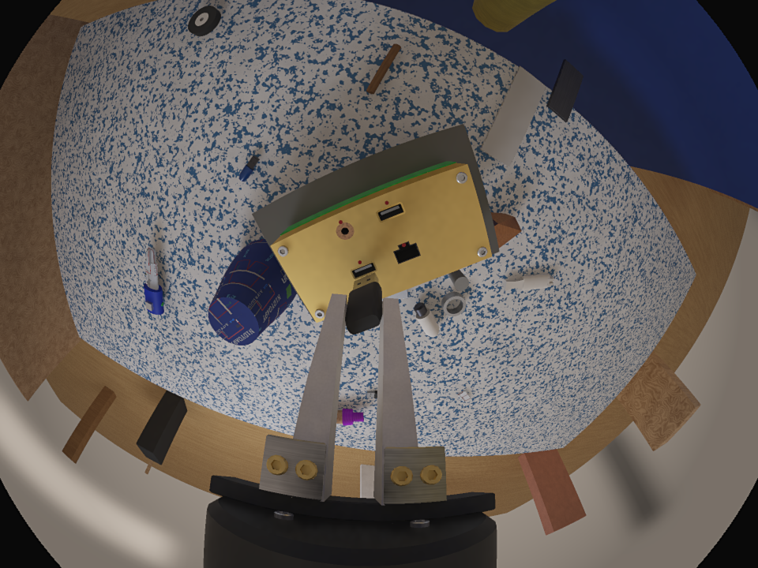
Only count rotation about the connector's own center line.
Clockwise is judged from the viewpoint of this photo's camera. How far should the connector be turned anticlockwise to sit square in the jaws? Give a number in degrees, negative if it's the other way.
-31

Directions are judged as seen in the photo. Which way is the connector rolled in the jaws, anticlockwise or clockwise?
Anticlockwise

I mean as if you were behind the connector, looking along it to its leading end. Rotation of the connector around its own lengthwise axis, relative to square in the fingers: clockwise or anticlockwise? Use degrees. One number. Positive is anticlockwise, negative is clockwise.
31
